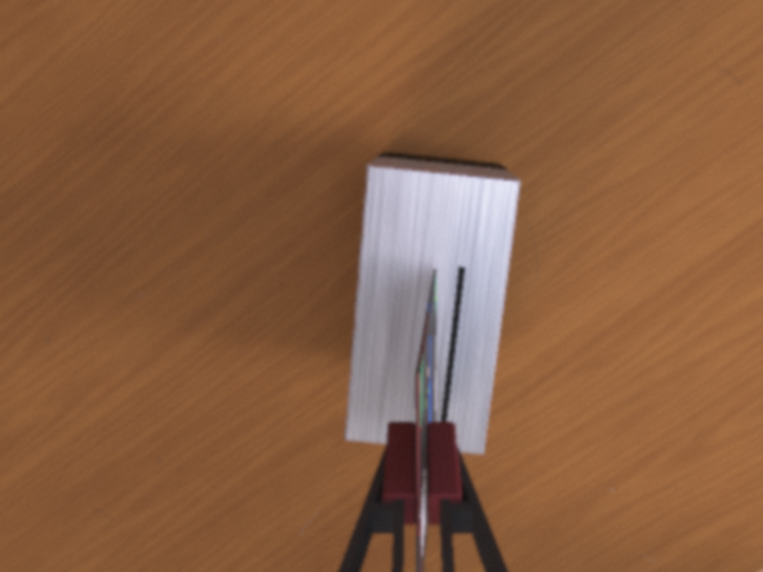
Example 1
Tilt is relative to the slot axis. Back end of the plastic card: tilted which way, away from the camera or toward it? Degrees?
Away from the camera, 2°
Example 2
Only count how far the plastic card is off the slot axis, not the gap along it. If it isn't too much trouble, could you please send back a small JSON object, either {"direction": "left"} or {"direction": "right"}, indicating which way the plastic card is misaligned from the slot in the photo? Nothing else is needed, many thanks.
{"direction": "left"}
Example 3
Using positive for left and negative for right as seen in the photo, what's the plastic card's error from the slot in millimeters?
+5.4 mm
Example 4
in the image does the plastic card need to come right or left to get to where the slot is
right
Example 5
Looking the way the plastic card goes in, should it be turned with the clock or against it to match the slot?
With it
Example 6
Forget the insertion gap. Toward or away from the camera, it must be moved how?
Away from the camera
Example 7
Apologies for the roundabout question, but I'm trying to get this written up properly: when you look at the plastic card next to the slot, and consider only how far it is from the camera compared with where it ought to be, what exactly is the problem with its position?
It's too close to the camera
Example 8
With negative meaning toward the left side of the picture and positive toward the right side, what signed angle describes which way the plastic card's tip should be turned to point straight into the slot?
-2°
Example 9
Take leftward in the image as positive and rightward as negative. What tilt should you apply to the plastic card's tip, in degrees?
2°
